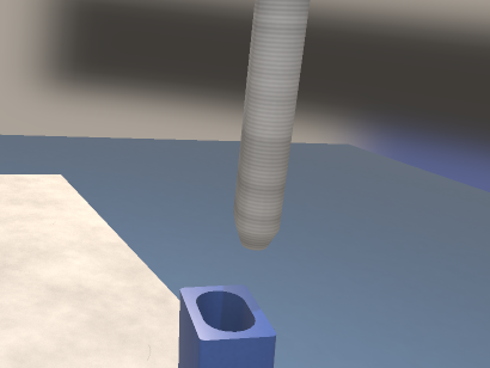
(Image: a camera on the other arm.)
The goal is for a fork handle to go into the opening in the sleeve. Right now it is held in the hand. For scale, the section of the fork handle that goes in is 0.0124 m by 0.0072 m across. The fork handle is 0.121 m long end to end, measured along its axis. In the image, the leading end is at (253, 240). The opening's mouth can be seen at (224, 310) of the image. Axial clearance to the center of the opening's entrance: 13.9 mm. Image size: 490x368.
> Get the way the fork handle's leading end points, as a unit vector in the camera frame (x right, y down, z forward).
[-0.02, 0.94, 0.34]

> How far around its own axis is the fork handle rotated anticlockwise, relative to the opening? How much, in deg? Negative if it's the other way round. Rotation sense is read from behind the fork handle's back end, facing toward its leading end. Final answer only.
-12

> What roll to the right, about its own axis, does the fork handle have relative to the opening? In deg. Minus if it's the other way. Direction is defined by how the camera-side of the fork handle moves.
-12

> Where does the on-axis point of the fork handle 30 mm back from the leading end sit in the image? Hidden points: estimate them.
(273, 64)

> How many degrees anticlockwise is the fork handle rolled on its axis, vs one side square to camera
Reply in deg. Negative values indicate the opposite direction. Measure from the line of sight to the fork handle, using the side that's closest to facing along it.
+8

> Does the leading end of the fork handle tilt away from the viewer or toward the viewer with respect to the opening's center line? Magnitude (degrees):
away, 2°

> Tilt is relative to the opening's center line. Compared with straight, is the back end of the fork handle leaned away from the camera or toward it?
Toward the camera

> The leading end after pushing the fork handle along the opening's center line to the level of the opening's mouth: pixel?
(248, 312)

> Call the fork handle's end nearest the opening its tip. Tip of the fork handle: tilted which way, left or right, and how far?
3° to the left

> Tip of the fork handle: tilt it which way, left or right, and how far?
3° to the right

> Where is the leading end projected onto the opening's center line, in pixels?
(228, 239)
